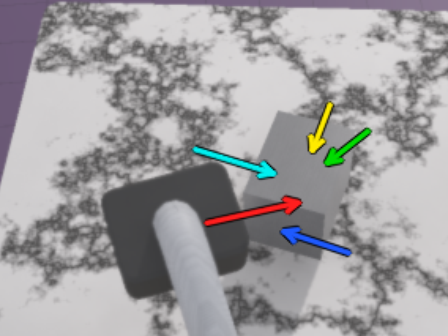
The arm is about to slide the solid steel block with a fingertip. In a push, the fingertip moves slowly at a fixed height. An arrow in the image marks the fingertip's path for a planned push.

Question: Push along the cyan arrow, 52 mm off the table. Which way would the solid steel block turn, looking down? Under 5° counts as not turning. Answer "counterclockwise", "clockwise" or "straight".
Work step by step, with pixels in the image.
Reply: The push goes from (195, 149) to (273, 173).
In the image, it goes mostly right.
The center of mass is at (299, 185). Projected to the push's height, it's at (300, 164).
The push's line passes below the center of mass.
Pushing right, below the center of mass, turns it counterclockwise.
Answer: counterclockwise
